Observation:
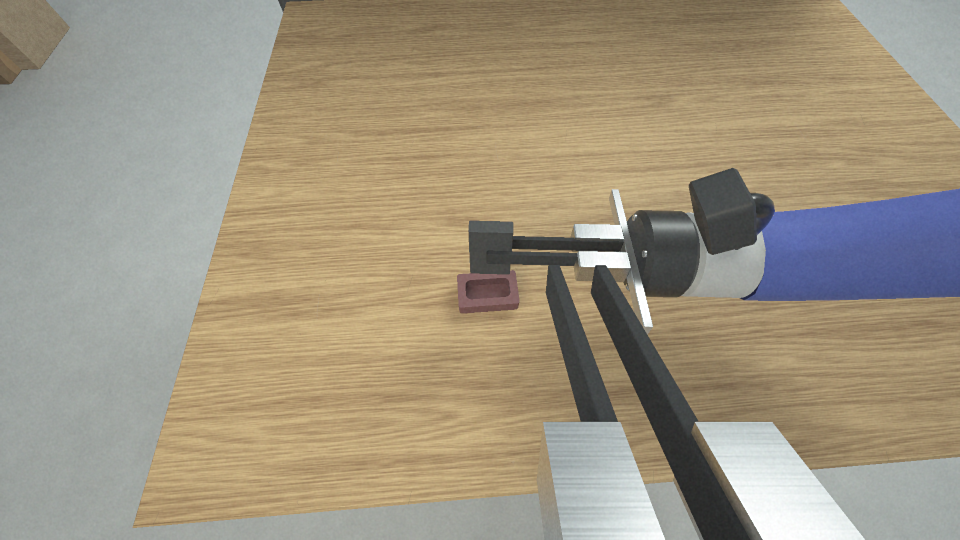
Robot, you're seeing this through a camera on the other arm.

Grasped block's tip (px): x=490, y=268
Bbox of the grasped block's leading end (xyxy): [470, 262, 509, 274]
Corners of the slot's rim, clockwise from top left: x=465, y=280, x=508, y=277, x=511, y=296, x=466, y=299
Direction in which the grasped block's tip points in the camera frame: [0.01, 0.60, 0.80]
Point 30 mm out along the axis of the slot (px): x=488, y=272
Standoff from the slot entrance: 40 mm
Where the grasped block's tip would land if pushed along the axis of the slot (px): x=489, y=290
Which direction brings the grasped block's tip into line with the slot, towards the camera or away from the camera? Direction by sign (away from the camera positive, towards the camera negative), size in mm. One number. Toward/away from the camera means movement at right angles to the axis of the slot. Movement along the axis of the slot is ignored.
2
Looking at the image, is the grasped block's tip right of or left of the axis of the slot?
Right
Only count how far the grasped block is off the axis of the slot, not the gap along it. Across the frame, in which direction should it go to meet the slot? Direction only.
left
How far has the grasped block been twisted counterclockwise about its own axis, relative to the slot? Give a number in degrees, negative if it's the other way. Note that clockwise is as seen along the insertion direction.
-7
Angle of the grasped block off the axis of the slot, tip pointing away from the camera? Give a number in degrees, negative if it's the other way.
-8
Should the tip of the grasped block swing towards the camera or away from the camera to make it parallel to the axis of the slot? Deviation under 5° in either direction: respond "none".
Away
